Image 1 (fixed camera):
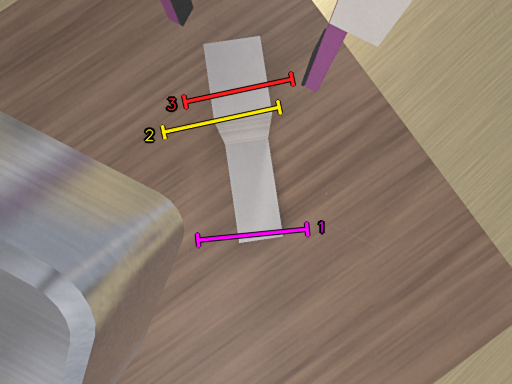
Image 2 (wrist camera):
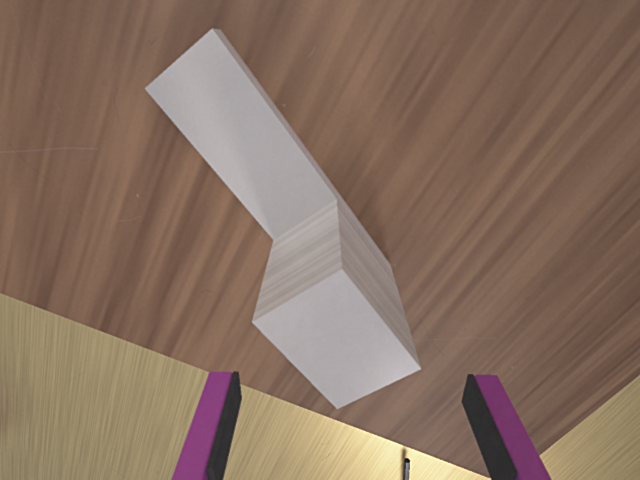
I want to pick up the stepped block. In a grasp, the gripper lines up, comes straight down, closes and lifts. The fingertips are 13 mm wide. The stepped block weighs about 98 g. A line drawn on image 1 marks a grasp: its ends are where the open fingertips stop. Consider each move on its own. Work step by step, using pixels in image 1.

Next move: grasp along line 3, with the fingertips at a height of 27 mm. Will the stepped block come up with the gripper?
Open fingertips: [185, 101] and [292, 79]
Way in: clear.
The fingers overlap it by 36 mm from their tips.
Width at the pads: 31 mm
Once gripped, the pads press on it head-on.
Weight: about 98 g
Center of mass: [243, 122], 22 mm horizontally from the middle of where it's gripped
The pads can hold that.
Answer: Yes.

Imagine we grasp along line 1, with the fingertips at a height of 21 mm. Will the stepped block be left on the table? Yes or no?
Open fingertips: [198, 240] and [307, 229]
Way in: clear.
Between the pads: nothing. They close 10 mm short of it.
Answer: Yes
